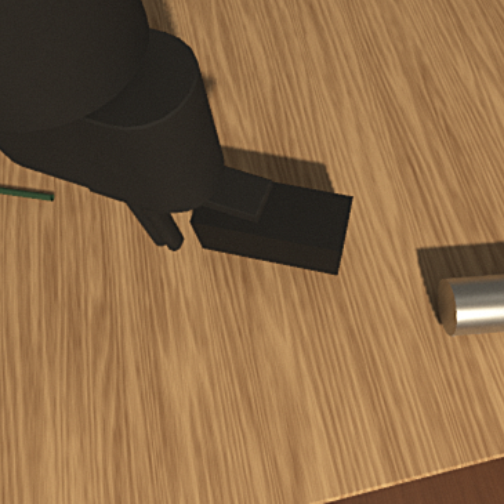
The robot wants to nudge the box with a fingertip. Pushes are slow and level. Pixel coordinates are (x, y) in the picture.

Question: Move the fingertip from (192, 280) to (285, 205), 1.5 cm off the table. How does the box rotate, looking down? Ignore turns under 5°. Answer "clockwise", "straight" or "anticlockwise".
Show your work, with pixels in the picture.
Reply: In the picture, it goes mostly right.
The center of mass is at (273, 223). Projected to the push's height, it's at (274, 228).
The push's line passes above the center of mass.
Pushing right, above the center of mass, turns it clockwise.
Answer: clockwise
